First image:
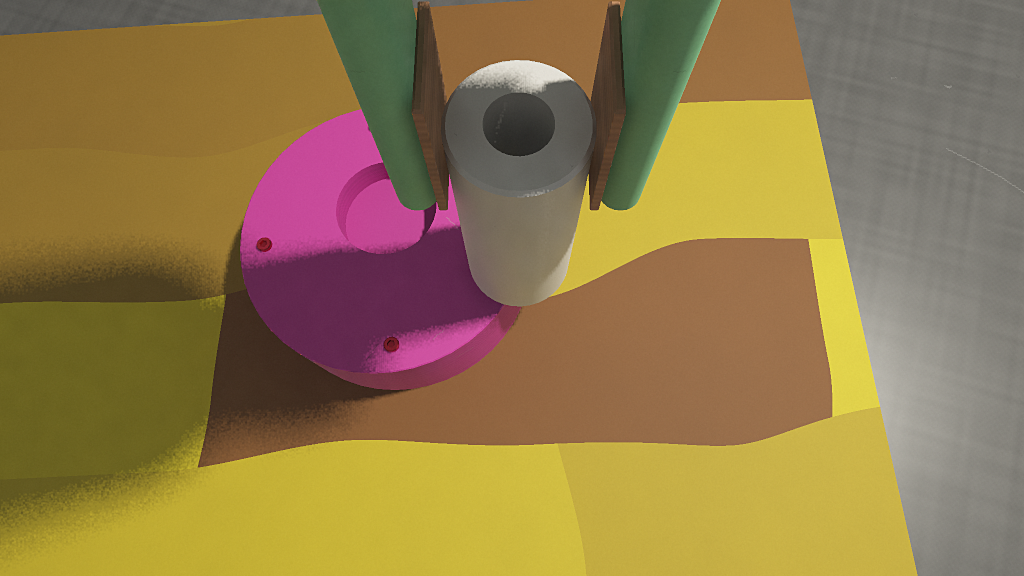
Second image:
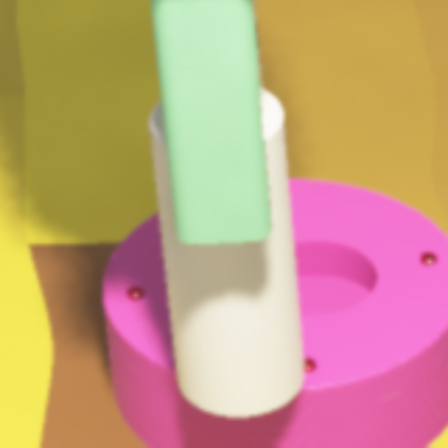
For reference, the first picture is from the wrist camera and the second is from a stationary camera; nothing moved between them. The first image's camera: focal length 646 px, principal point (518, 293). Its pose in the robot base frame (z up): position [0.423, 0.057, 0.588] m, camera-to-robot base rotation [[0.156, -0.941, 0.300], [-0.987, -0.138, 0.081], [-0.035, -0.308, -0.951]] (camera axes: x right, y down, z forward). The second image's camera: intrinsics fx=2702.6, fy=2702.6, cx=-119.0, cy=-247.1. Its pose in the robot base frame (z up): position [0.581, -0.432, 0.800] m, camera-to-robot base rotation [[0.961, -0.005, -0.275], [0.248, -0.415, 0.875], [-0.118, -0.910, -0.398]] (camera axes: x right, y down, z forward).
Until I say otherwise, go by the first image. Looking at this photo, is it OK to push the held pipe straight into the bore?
No. Shift the held pipe 32.3 mm to the left and 30.5 mm further from the camera. Then guide it straight in.
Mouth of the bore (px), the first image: (386, 206)
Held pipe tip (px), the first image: (518, 258)
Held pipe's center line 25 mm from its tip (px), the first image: (518, 224)
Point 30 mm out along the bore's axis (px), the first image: (359, 156)
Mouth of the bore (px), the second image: (313, 277)
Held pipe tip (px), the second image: (241, 374)
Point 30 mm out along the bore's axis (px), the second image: (306, 172)
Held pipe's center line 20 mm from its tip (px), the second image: (234, 304)
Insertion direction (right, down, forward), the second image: [0.12, 0.91, 0.40]
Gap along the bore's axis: 2.6 mm
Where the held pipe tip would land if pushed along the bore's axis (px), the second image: (241, 383)
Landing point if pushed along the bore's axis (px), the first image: (519, 261)
